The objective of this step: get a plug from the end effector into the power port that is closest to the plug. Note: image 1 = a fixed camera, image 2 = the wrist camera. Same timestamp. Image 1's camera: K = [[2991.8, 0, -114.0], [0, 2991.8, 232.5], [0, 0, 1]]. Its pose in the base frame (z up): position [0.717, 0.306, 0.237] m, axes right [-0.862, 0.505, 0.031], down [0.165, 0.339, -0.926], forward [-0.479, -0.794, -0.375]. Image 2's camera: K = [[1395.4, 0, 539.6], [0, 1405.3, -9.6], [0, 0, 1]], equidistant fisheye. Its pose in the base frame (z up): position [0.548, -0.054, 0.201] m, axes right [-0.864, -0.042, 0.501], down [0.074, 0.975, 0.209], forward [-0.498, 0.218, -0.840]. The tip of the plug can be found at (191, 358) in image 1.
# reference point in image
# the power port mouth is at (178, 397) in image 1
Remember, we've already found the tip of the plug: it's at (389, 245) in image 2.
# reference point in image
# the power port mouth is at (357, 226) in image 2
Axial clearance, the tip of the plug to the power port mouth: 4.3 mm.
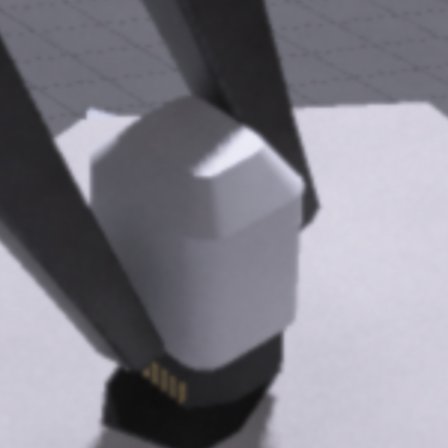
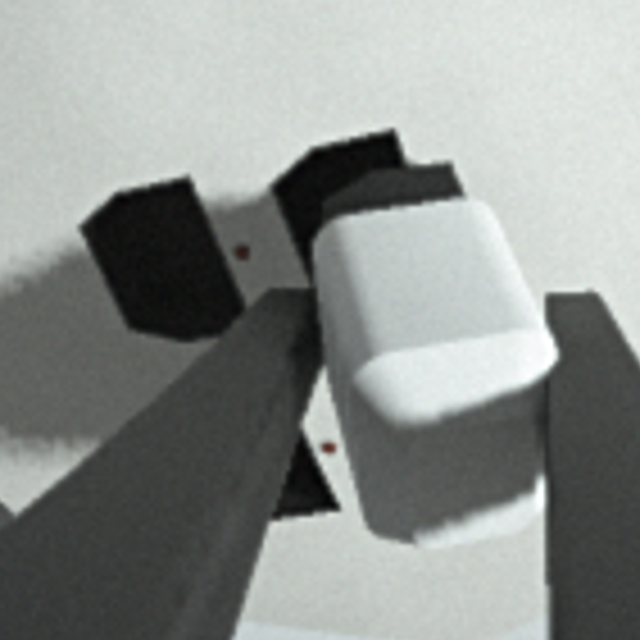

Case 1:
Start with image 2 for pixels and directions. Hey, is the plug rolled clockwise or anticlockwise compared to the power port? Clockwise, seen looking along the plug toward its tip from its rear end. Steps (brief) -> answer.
Across its tip, its midline runs from (325, 255) to (452, 236)
Matched to the power port, that would run from (329, 268) to (450, 222)
So it's rolled about 15° clockwise
Final answer: clockwise

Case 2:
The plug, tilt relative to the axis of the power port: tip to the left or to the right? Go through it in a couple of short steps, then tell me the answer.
Tip at (389, 245)
30 mm back along its center line: (451, 425)
If it were straight, that would be at (360, 419)
The difference has a component of 91.2 px to the right
At about 10.54 px/mm, that's 91.2 / 10.54 = 8.7 mm
Its rear end leans asin(8.7 / 30) = 17° that way, so its tip points to the left
Final answer: left

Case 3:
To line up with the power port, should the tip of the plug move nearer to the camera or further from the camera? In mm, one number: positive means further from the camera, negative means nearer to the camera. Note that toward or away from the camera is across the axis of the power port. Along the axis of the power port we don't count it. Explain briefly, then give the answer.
Image 2: tip at (389, 245), power port at (357, 226)
Image 1: tip at (191, 358), power port at (178, 397)
Let g be the gap along the axis, d the offset away from image 2's camera, and s the offset to the right in image 2
s ≈ 4.0 mm
In image 2 it looks 1.3 mm out along the axis: 0.55 g + 0.84 d - 0.02 s = 1.3
In image 1 it looks 4.4 mm out along the axis: 0.65 g - 0.73 d + 0.19 s = 4.4
Solving: g = 4.3 mm, d = -1.2 mm
Final answer: 1.2
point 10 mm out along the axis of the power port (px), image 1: (160, 352)
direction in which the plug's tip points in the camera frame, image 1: [0.05, 0.78, 0.63]
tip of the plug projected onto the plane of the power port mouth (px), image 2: (393, 225)
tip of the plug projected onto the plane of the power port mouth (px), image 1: (198, 377)
